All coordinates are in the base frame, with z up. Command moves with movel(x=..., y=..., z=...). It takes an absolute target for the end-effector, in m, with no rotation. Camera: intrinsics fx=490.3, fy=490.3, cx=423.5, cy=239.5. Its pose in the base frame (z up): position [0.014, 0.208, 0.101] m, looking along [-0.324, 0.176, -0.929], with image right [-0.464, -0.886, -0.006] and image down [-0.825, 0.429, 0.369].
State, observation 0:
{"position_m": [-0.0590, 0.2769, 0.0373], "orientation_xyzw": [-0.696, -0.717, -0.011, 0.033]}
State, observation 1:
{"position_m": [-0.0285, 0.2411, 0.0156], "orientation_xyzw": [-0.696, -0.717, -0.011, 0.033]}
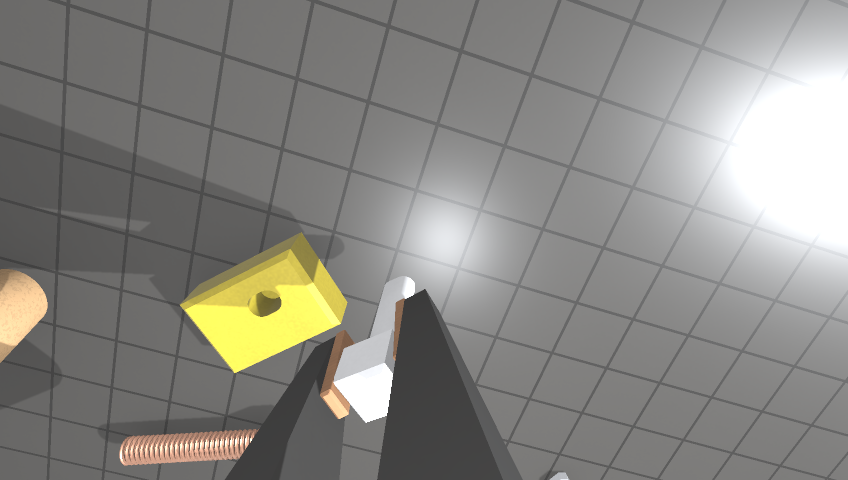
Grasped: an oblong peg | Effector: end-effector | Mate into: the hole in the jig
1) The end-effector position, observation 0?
[-0.0590, 0.2769, 0.0373]

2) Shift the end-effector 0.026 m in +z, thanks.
movel(x=-0.0285, y=0.2411, z=0.0416)
